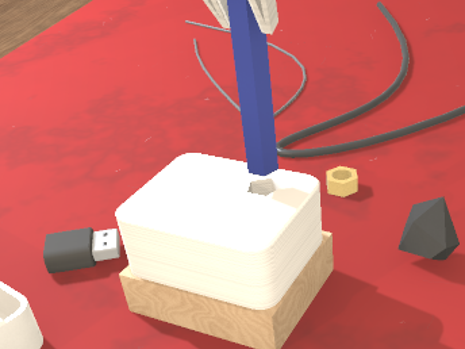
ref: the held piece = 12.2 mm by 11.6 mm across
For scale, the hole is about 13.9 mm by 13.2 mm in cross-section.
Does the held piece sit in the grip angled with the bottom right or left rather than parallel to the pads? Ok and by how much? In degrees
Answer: 0°

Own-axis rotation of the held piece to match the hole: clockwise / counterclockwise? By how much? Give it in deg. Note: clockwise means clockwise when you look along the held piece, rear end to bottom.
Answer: Counterclockwise, 2°

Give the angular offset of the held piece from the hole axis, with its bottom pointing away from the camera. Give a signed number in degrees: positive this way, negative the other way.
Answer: 0

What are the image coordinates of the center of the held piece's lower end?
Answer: [263, 170]

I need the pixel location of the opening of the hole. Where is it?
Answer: [263, 186]

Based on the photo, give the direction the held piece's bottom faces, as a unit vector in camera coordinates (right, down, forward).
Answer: [0.04, 0.77, 0.64]

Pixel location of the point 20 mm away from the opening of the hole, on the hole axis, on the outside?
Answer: [258, 142]

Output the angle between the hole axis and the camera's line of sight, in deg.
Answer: 59°

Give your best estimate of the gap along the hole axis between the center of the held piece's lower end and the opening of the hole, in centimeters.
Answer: 0.8 cm

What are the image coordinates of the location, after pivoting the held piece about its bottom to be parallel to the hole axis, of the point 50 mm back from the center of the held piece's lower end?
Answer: [249, 45]
